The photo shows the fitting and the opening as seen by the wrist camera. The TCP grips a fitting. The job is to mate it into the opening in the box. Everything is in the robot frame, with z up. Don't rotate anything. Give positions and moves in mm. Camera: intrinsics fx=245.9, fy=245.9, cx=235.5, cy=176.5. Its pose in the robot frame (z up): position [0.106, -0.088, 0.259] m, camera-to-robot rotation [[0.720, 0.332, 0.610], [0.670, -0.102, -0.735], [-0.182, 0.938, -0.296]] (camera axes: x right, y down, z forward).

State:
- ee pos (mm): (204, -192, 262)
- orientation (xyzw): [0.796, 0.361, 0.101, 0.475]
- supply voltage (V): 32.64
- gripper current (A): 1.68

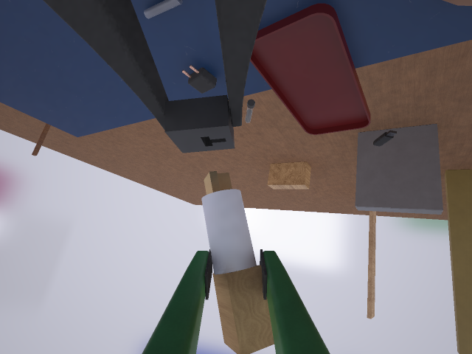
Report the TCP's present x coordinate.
204
